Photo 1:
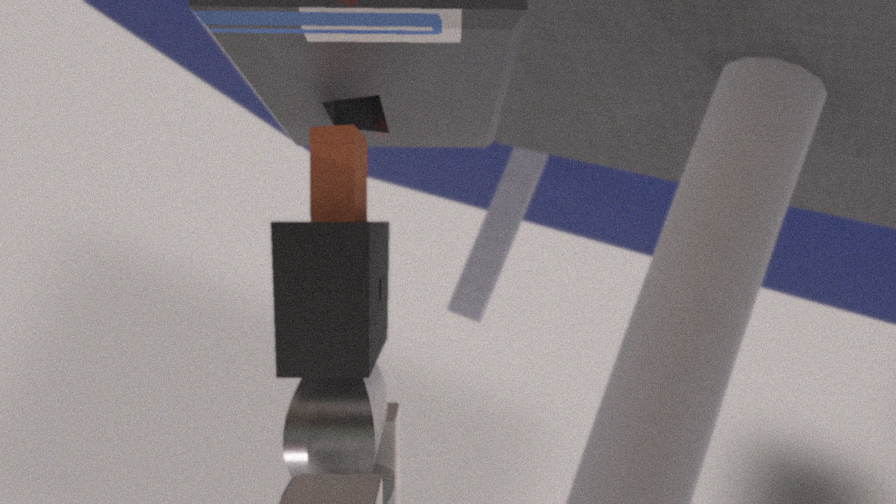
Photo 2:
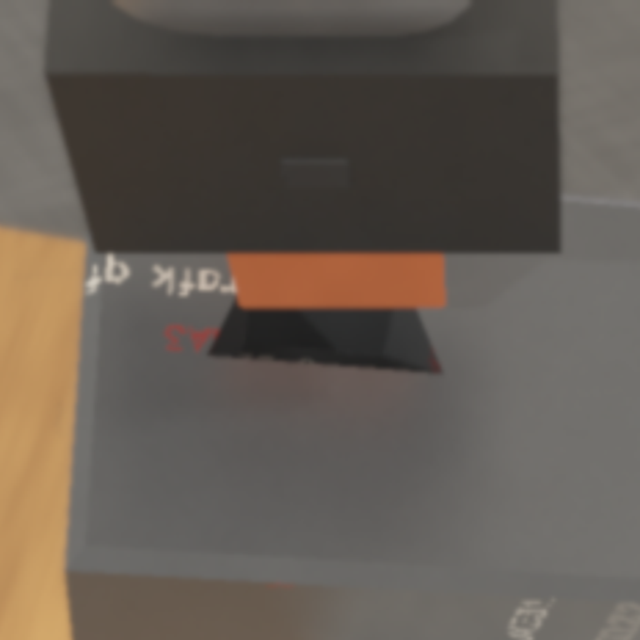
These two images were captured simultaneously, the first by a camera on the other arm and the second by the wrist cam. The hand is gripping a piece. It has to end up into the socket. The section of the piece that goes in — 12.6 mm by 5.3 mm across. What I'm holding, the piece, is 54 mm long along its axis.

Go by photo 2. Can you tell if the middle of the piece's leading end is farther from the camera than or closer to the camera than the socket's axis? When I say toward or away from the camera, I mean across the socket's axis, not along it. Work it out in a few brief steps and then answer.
Photo 2: leading end at [344, 271], socket at [327, 316]
Photo 1: leading end at [338, 131], socket at [356, 115]
Let g be the gap along the axis, d the offset away from photo 2's camera, and s the offset to the right in photo 2
s ≈ 0.5 mm
In photo 2 it looks 2.9 mm out along the axis: 0.49 g + 0.87 d = 2.9
In photo 1 it looks 1.9 mm out along the axis: 0.95 g - 0.3 s = 1.9
Solving: g = 2.2 mm, d = 2.1 mm
Final answer: Farther
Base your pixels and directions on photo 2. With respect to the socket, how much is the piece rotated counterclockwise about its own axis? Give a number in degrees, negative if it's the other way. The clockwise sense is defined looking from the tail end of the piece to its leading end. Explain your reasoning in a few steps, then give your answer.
Across its leading end, its midline runs from [249, 271] to [438, 271]
Matched to the socket, that would run from [249, 271] to [438, 271]
So it's rolled about 0°
Final answer: 0
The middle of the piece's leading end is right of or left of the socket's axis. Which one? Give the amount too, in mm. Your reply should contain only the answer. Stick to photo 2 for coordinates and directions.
0.5 mm right
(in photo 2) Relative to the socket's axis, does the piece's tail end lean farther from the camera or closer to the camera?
Closer
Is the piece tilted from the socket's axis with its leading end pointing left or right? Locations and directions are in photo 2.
Right
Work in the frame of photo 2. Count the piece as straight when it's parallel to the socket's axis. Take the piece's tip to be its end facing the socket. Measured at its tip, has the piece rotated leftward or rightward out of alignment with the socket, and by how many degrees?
Rightward, 9°
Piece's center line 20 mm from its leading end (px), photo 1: [339, 298]
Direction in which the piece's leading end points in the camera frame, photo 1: [0.00, -1.00, -0.05]
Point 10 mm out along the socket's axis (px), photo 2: [342, 232]
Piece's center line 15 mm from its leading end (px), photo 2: [324, 131]
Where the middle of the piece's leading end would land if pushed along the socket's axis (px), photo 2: [340, 289]
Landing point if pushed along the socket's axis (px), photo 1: [339, 113]
